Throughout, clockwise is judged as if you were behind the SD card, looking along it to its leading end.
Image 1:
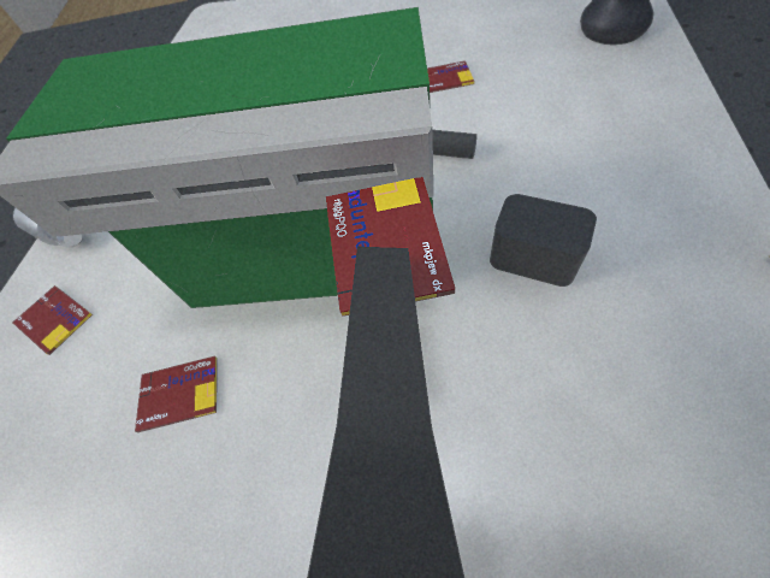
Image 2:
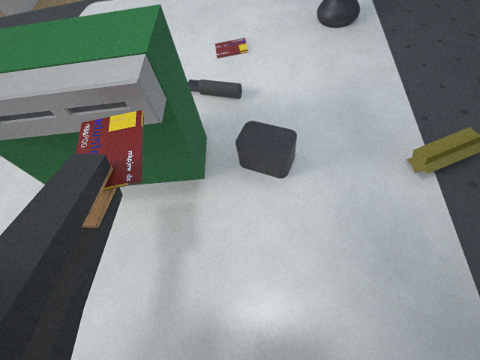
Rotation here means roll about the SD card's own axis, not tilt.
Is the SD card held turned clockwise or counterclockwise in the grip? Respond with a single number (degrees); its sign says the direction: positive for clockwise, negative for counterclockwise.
-12
